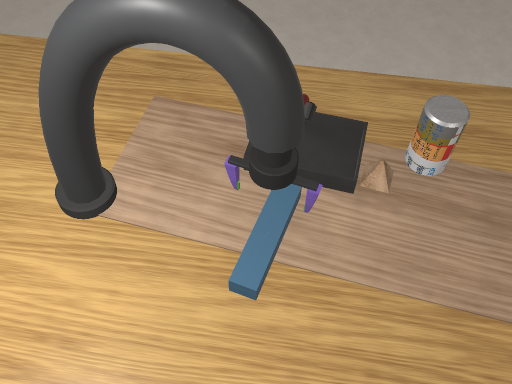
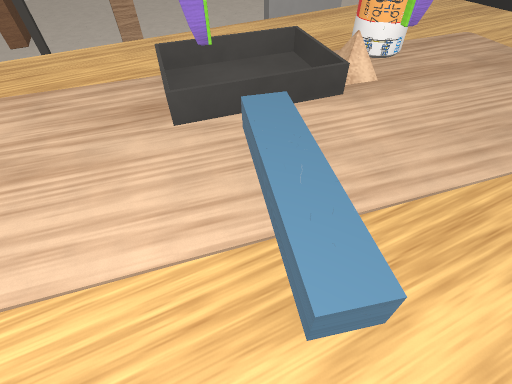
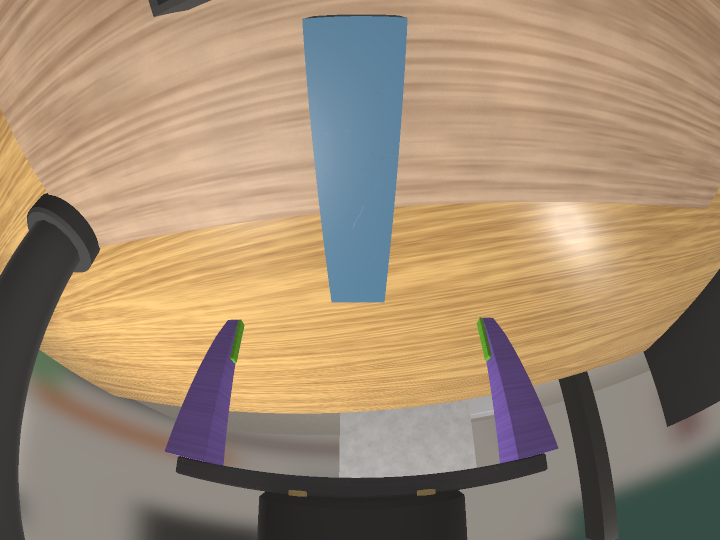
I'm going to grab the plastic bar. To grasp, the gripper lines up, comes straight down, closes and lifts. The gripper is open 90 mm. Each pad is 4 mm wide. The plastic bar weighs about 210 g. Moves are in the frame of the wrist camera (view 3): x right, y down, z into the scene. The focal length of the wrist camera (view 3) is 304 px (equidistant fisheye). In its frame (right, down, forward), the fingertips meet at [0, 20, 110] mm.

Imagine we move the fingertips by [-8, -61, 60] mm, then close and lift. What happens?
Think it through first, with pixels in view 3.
Open fingertips: [270, 200] and [424, 198]
Their height above the table: 19 mm
Way in: clear.
The fingers overlap it by 11 mm from their tips.
Width at the pads: 40 mm
Once gripped, the pads press on it head-on.
Weight: about 210 g
Center of mass: [356, 186], 6 mm horizontally from the middle of where it's gripped
The pads can hold that.
Answer: It's held firmly, and lifts cleanly.

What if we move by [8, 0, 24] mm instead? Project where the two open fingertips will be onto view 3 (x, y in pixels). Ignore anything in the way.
[279, 313] and [474, 311]

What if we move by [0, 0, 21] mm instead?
[260, 314] and [460, 312]
